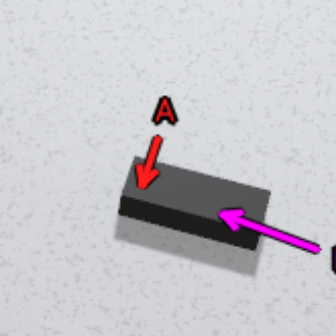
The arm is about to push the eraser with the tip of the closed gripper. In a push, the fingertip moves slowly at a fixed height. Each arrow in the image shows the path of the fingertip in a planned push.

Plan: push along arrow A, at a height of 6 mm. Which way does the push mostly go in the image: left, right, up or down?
down

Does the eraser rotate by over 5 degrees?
Yes.
